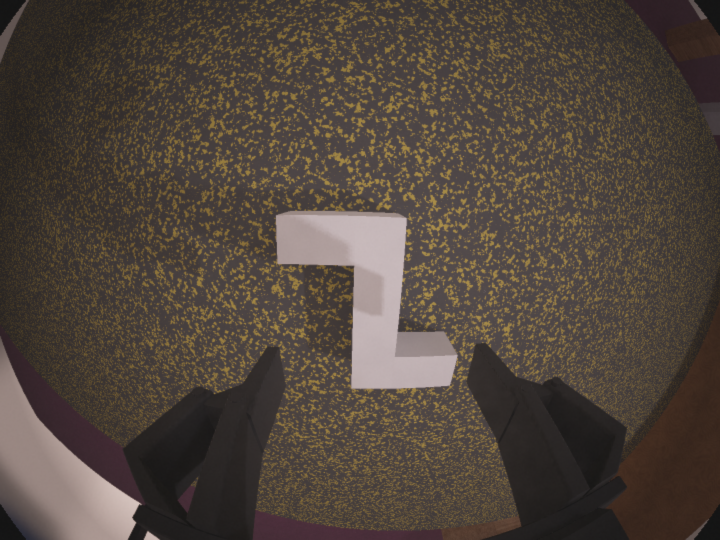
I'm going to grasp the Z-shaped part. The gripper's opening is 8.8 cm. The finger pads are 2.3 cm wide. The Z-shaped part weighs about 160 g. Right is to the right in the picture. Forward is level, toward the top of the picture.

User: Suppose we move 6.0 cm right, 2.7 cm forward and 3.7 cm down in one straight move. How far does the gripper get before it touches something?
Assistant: All the way

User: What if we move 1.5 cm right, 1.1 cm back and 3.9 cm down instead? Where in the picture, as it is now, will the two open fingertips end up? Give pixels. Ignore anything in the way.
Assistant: (325, 344) and (467, 340)

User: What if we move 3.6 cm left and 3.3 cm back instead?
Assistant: (231, 408) and (392, 418)
